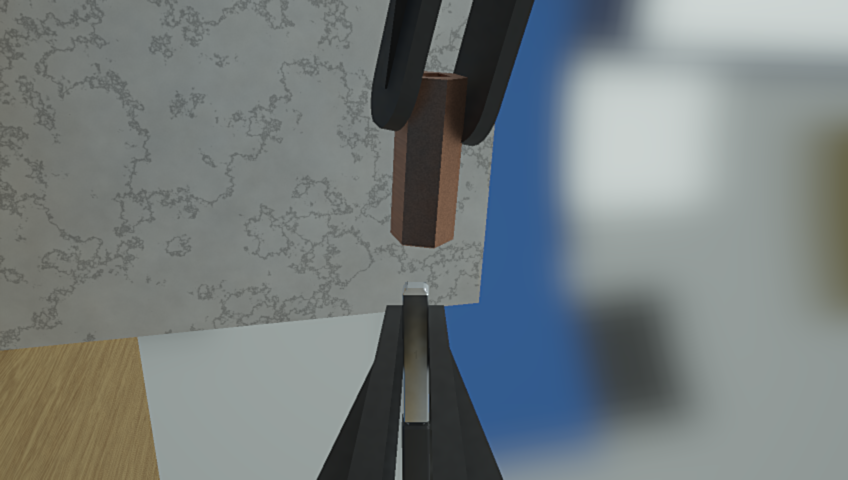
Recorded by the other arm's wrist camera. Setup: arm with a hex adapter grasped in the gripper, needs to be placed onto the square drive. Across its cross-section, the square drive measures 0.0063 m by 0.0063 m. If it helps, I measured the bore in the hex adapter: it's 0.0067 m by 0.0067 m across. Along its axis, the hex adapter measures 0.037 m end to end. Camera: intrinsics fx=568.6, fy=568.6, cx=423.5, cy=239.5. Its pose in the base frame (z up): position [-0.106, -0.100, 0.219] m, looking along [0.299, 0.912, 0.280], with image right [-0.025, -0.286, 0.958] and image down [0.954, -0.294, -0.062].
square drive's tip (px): [415, 285]
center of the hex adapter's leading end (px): [421, 237]
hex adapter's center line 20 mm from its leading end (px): [426, 154]
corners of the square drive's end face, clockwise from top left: [405, 281], [426, 281], [426, 289], [404, 289]
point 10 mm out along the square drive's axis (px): [415, 246]
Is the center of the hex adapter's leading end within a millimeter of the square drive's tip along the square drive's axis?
no
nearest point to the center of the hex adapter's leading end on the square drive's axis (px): [415, 237]
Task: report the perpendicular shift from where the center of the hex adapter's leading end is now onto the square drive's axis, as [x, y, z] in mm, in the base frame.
[0.0, -0.3, -1.6]
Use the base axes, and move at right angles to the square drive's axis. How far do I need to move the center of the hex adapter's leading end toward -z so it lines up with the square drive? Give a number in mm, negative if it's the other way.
1.6
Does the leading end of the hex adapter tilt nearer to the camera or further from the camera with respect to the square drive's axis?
further
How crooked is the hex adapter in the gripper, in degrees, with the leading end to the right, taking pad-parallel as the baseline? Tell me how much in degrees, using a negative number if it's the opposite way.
11.1
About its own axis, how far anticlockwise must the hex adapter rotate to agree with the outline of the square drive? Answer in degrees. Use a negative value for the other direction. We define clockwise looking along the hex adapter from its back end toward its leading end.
-23.2
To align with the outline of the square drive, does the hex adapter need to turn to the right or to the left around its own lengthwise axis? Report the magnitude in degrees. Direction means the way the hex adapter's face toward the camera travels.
23.2° left
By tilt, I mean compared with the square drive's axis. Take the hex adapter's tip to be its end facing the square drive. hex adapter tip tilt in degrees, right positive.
-3.5
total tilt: 5.8°
